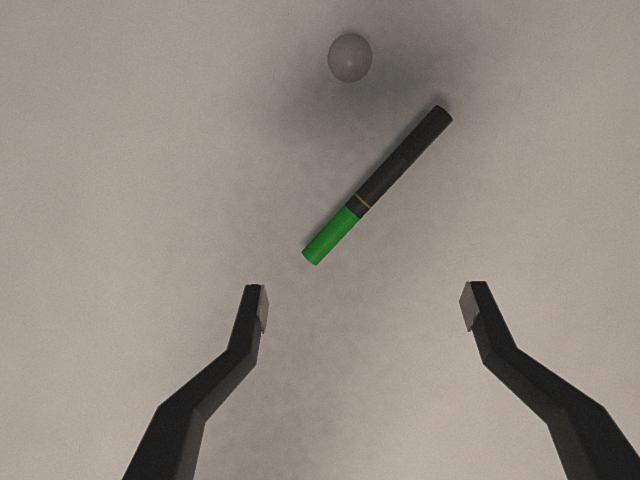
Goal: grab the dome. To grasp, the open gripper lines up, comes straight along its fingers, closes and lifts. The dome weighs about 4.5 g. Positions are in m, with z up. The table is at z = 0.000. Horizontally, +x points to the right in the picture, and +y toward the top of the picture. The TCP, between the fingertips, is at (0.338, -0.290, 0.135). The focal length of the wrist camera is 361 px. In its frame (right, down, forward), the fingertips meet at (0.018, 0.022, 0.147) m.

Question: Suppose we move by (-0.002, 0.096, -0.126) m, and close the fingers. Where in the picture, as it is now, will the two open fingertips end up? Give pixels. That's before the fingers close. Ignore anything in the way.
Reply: (292, 90) and (408, 86)

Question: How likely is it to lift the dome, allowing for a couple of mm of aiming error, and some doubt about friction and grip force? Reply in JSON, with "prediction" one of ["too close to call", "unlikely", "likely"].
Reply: {"prediction": "unlikely"}

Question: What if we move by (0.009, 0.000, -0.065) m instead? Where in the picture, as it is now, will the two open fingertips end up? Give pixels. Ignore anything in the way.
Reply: (301, 250) and (438, 247)

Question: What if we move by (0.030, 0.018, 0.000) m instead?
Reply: (341, 253) and (546, 250)
